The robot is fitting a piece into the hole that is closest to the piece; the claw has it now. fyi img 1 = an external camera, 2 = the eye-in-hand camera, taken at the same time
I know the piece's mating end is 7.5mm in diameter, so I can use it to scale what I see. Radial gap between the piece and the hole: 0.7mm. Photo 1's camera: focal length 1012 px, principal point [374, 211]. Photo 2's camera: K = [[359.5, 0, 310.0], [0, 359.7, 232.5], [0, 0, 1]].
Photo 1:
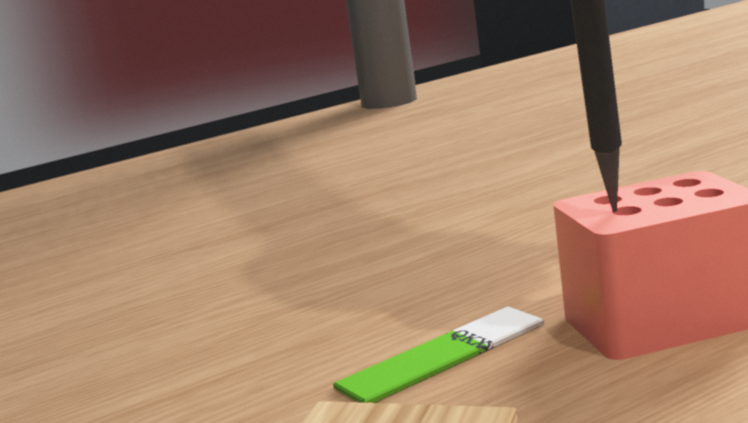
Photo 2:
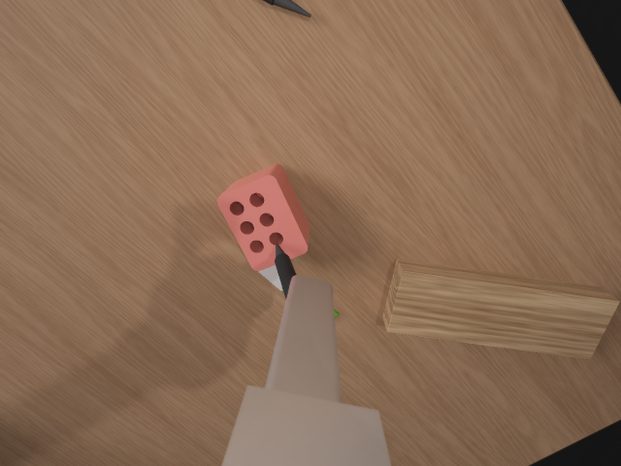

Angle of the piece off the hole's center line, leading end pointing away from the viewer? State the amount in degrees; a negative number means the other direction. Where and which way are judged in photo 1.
15

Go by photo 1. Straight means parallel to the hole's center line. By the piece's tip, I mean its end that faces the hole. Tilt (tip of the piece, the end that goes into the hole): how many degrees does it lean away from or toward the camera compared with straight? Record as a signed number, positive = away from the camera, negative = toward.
15°

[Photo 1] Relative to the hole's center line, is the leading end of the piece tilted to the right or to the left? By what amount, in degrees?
Right, 2 degrees

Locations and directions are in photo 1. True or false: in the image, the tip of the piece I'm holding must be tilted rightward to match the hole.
False

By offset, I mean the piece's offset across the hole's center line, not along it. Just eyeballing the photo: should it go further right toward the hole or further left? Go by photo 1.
It should go further right.

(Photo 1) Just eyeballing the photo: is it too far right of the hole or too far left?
It's too far left.
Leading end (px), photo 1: [614, 210]
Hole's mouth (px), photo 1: [626, 210]
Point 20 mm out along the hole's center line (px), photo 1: [621, 147]
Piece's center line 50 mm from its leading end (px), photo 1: [595, 62]
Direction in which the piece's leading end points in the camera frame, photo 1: [0.23, 0.83, 0.51]
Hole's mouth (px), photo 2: [276, 238]
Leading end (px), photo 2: [276, 244]
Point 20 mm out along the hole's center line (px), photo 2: [272, 251]
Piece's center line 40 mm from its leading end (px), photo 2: [287, 274]
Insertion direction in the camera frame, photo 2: [0.03, -0.35, 0.94]
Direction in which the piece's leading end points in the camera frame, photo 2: [-0.22, -0.37, 0.90]
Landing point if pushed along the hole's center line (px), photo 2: [276, 244]
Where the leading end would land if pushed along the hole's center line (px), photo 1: [614, 212]

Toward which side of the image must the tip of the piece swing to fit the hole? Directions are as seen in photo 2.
Right
